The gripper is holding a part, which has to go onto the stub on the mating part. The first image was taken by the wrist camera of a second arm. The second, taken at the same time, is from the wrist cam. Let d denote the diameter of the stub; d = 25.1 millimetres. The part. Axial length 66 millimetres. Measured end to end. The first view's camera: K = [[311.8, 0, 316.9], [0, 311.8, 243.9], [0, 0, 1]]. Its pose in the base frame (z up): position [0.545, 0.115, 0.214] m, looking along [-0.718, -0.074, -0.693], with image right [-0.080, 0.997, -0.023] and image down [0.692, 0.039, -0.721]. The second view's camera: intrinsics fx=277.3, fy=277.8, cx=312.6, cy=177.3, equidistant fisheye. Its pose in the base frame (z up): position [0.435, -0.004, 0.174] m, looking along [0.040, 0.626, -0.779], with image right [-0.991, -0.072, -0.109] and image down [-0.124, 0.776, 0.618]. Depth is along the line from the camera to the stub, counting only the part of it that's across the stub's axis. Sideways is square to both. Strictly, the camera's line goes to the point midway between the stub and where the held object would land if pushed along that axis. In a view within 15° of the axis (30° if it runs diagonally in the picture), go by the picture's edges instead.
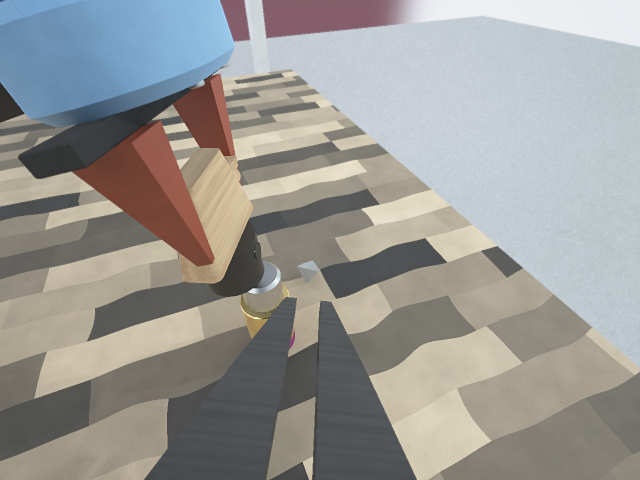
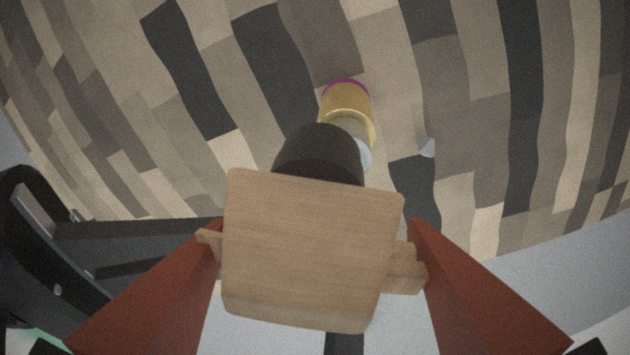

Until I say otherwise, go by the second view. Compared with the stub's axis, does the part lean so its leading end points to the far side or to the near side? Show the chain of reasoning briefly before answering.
If it were straight, the part would be seen about 35° from end-on
It's seen about 32° from end-on
Its tail end leans 35 - 32 = 3° to the near side, so its leading end points to the far side
Answer: Far side
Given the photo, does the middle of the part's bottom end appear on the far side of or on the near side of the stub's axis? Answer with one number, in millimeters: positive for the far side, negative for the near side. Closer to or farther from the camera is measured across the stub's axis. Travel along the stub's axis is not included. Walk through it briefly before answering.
The second view: leading end at (320, 158), stub at (344, 162)
The first view: leading end at (235, 273), stub at (259, 274)
Let g be the gap along the axis, d the offset away from the second view's camera, and s the offset to the right in the second view
s ≈ -10.0 mm
In the second view it looks -1.3 mm out along the axis: 0.58 g + 0.82 d + 0.06 s = -1.3
In the first view it looks 3.4 mm out along the axis: 0.67 g - 0.25 d + 0.7 s = 3.4
Solving: g = 12.0 mm, d = -9.4 mm
Answer: -9.4
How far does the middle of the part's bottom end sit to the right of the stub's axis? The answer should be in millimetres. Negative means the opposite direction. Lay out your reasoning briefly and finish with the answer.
Leading end at (320, 158), stub at (344, 162)
Gap along the axis ≈ 12.0 mm
Pushed straight on, it lands at (323, 143)
Its miss has a component of 22.9 px left
Scale that way ≈ 2.29 px/mm
Offset = 22.9 / 2.29 = 10.0 mm
Answer: -10.0
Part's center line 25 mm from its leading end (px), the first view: (223, 240)
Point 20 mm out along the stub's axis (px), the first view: (253, 250)
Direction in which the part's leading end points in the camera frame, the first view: [0.07, 0.72, 0.69]
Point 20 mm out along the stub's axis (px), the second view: (343, 192)
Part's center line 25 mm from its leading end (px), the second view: (314, 199)
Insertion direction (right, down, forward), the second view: [0.11, -0.62, 0.78]
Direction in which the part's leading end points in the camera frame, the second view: [0.11, -0.58, 0.81]
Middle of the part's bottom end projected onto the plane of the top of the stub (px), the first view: (240, 287)
